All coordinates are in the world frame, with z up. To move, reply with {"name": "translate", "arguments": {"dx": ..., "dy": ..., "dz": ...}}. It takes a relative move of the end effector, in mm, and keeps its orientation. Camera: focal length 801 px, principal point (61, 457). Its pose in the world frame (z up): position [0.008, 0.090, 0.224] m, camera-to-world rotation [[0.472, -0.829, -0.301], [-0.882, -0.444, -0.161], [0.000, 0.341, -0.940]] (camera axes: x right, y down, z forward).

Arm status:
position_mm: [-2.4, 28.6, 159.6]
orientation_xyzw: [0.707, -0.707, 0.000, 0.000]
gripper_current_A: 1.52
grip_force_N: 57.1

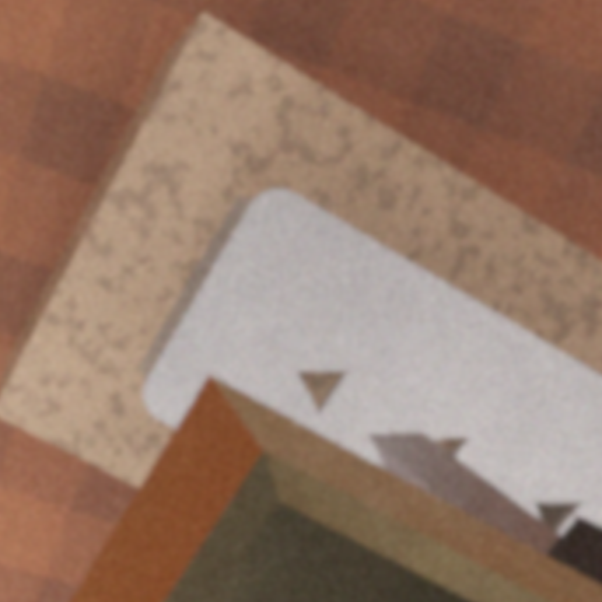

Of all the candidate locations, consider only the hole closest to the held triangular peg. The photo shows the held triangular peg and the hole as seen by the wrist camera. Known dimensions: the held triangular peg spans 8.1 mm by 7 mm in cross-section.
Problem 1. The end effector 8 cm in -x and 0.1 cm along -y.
{"name": "translate", "arguments": {"dx": -80.0, "dy": -1.0, "dz": 0.0}}

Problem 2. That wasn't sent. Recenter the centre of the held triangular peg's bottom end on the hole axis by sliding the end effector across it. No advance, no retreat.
{"name": "translate", "arguments": {"dx": 0.2, "dy": -0.1, "dz": 0.0}}
